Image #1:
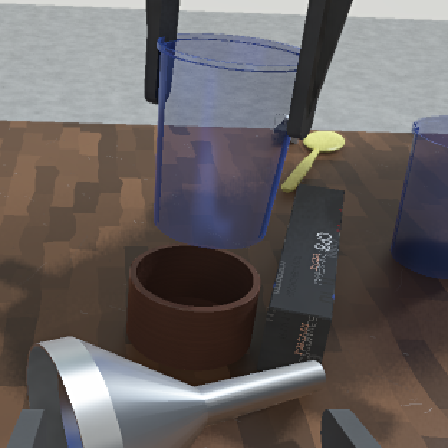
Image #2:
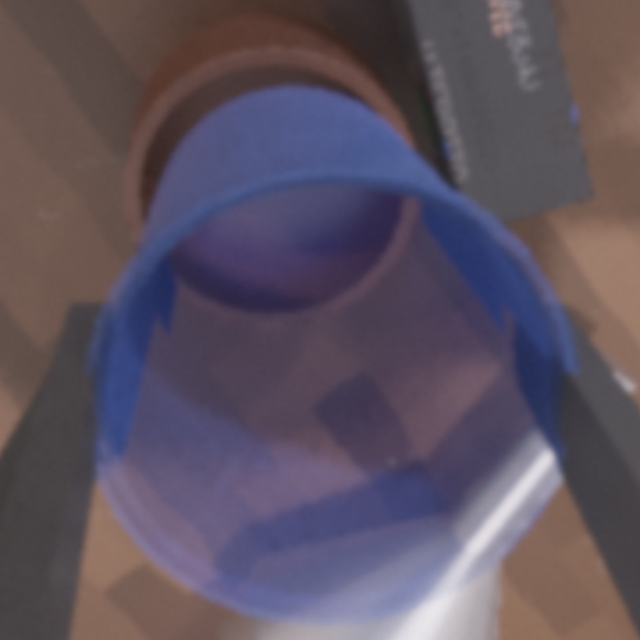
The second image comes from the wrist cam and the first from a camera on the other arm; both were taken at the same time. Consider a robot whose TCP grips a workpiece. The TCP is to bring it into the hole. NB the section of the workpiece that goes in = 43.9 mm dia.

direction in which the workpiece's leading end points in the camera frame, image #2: [0.00, -0.22, 0.98]
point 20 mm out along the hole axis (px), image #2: (277, 236)
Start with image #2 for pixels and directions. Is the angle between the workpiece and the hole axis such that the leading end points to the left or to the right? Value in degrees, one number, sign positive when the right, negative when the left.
-1
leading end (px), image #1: (209, 224)
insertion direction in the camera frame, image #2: [0.00, -0.29, 0.96]
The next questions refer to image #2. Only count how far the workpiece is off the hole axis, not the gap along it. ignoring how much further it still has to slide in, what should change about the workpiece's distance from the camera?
make it farther
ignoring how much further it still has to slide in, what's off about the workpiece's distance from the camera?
it's too close
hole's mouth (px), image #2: (271, 193)
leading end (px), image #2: (291, 219)
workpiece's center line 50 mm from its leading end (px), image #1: (228, 95)
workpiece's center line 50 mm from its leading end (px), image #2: (318, 346)
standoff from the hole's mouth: 21.7 mm
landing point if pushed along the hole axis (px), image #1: (203, 272)
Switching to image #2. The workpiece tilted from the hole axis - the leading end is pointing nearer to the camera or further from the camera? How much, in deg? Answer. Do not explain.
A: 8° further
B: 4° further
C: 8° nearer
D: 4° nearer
B
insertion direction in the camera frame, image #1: [-0.04, 0.84, 0.54]
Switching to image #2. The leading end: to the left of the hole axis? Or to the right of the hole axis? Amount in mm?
right, 2.6 mm
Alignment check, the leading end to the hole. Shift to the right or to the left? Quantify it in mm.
left, 2.6 mm
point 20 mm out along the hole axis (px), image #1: (199, 230)
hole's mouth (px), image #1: (194, 274)
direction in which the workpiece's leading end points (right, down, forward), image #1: [-0.08, 0.86, 0.50]
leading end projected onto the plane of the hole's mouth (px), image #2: (284, 174)
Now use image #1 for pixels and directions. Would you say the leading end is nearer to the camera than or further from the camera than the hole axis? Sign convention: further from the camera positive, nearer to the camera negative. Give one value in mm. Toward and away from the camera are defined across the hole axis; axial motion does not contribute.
2.3
